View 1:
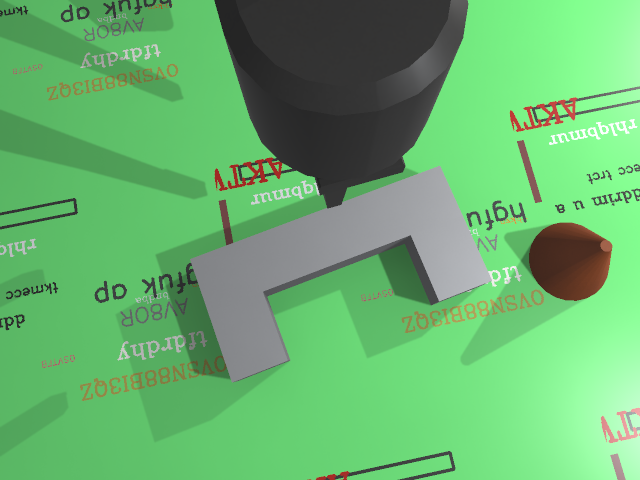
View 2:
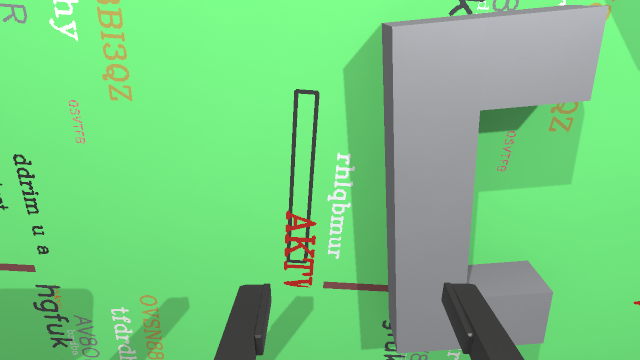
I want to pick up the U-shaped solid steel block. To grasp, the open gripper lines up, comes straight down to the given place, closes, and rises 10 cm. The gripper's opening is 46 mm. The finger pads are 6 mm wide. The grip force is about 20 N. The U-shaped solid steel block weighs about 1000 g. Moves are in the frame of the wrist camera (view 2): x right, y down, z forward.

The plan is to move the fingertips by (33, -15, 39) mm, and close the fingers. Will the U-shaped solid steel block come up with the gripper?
No.
